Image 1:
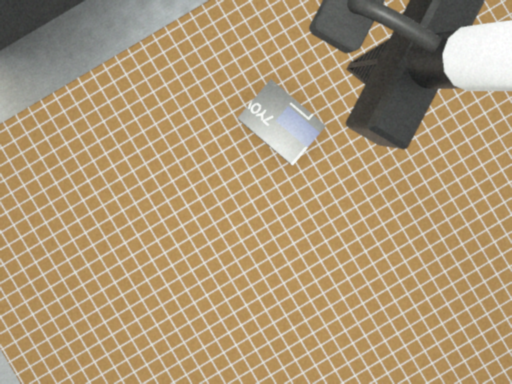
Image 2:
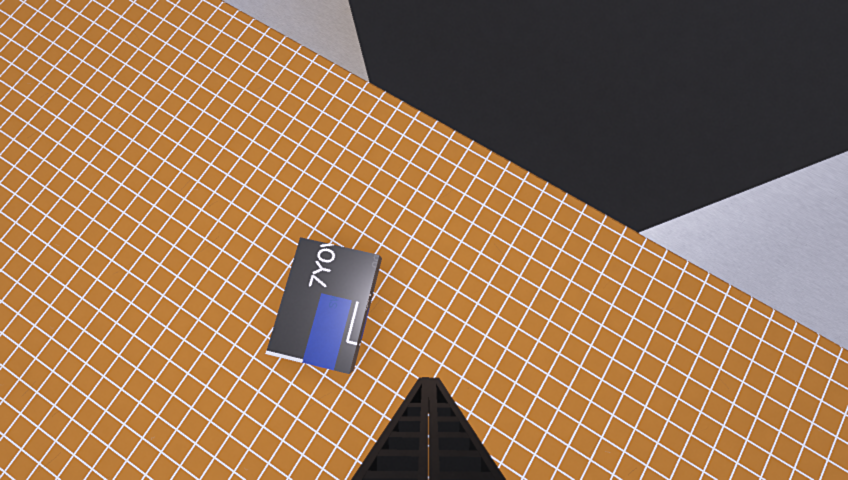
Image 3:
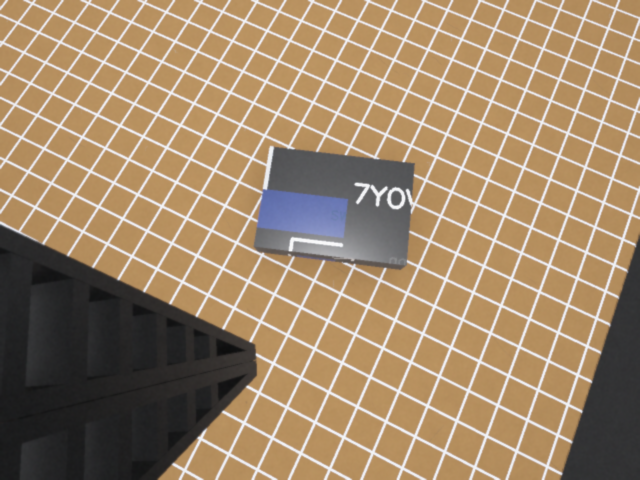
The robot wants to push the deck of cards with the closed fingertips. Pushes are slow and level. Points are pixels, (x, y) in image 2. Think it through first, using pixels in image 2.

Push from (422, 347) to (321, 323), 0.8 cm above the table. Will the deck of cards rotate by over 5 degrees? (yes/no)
Center of mass: (326, 303)
Looking along the push, its line passes 1.5 cm left of the center of mass.
Pushing on the left turns it clockwise.
Answer: yes
